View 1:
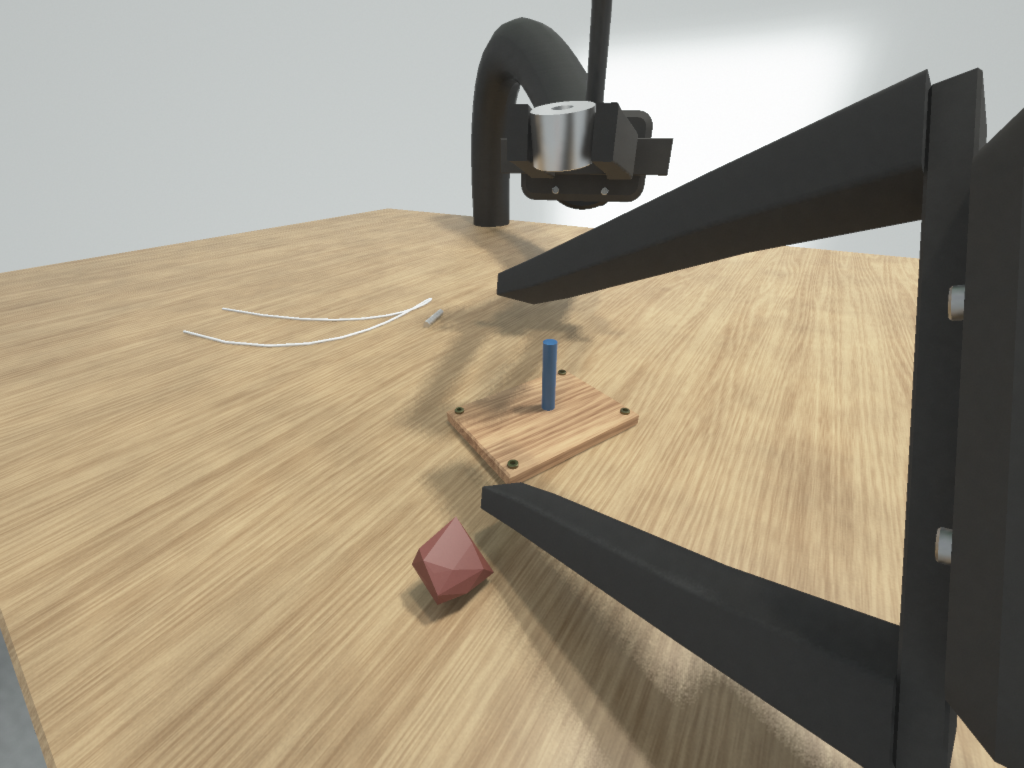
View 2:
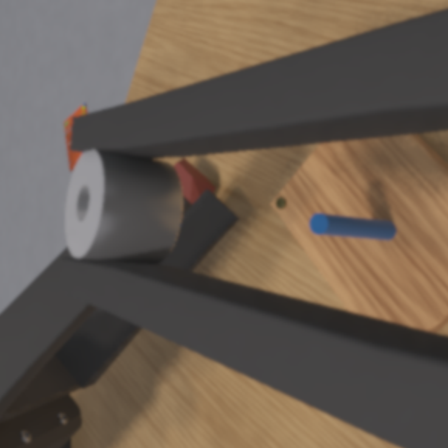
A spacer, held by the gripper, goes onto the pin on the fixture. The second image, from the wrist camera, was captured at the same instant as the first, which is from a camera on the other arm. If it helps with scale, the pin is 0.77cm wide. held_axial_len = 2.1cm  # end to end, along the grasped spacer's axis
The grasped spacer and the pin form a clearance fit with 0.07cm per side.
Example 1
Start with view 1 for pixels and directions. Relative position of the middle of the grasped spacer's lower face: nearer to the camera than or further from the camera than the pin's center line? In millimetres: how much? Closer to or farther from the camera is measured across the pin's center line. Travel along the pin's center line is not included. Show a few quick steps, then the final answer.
View 1: leading end at (563, 162), pin at (550, 341)
View 2: leading end at (157, 213), pin at (318, 223)
Let g be the gap along the axis, d the offset away from view 1's camera, and s the offset to the right in view 1
s ≈ 3.4 mm
In view 1 it looks 79.9 mm out along the axis: 0.91 g + 0.42 d = 79.9
In view 2 it looks 39.2 mm out along the axis: 0.61 g - 0.78 d - 0.12 s = 39.2
Solving: g = 81.7 mm, d = 13.1 mm
Answer: 13.1 mm further
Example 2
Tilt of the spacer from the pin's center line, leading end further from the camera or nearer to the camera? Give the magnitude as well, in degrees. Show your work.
If it were straight, the spacer would be seen about 88° from end-on
It's seen about 76° from end-on
Its back end leans 88 - 76 = 12° nearer to the camera, so its leading end points further from the camera
Answer: 12° further
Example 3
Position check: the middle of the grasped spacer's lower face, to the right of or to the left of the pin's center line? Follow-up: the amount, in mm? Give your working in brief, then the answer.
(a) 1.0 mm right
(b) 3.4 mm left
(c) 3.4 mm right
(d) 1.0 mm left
Leading end at (563, 162), pin at (550, 341)
Gap along the axis ≈ 82.0 mm
Pushed straight on, it lands at (556, 331)
Its miss has a component of 6.4 px to the right
Scale that way ≈ 1.87 px/mm
Offset = 6.4 / 1.87 = 3.4 mm
Answer: c
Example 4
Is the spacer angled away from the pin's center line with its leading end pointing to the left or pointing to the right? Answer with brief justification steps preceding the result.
Leading end at (563, 162)
20 mm back along its center line: (562, 109)
If it were straight, that would be at (565, 108)
The difference has a component of 3.2 px to the left
At about 2.41 px/mm, that's 3.2 / 2.41 = 1.3 mm
Its back end leans asin(1.3 / 20) = 4° that way, so its leading end points to the right
Answer: Right
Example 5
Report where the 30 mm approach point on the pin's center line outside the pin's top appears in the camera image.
(551, 285)
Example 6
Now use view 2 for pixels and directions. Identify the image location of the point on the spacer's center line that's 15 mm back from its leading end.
(104, 205)
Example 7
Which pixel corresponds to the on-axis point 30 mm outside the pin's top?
(258, 217)
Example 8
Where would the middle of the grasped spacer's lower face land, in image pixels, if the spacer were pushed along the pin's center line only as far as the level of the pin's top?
(352, 231)
